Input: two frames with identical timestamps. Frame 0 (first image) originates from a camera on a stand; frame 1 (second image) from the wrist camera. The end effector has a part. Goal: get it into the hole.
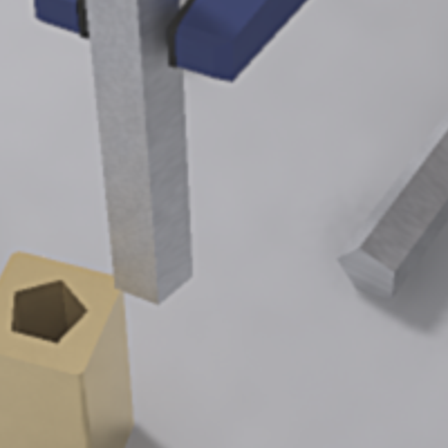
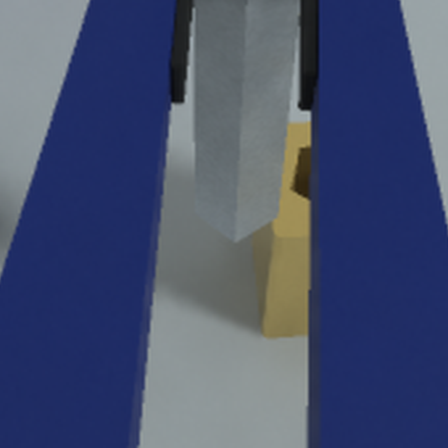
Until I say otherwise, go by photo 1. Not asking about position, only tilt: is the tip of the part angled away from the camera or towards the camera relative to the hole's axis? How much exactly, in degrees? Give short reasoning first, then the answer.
If it were straight, the part would be seen about 38° from end-on
It's seen about 37° from end-on
Its top leans 38 - 37 = 1° towards the camera, so its tip points away from the camera
Answer: 1 degree away

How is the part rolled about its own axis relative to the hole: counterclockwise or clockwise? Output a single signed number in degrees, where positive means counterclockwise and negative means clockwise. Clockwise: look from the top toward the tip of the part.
-8

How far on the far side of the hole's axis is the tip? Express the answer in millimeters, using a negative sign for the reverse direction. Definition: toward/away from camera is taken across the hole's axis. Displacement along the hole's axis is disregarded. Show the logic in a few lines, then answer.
Photo 1: tip at (151, 272), hole at (46, 311)
Photo 2: tip at (237, 203), hole at (328, 175)
Let g be the gap along the axis, d the offset away from photo 1's camera, and s the offset to the right in photo 1
s ≈ 16.1 mm
In photo 1 it looks 3.6 mm out along the axis: 0.61 g + 0.79 d - 0.04 s = 3.6
In photo 2 it looks -6.2 mm out along the axis: 0.49 g - 0.65 d - 0.58 s = -6.2
Solving: g = 6.7 mm, d = 0.2 mm
Answer: 0.2
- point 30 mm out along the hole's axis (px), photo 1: (29, 179)
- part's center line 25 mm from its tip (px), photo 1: (143, 162)
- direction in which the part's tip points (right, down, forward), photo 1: [0.07, 0.66, 0.75]
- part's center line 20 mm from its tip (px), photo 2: (241, 124)
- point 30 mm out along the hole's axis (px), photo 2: (349, 61)
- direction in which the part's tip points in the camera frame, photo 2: [-0.04, 0.67, 0.74]
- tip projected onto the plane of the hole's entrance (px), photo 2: (235, 224)
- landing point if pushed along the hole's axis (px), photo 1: (153, 299)

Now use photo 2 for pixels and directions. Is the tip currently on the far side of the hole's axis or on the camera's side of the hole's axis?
camera's side

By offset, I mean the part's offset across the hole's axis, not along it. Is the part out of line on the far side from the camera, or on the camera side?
On the camera side, 10.0 mm.
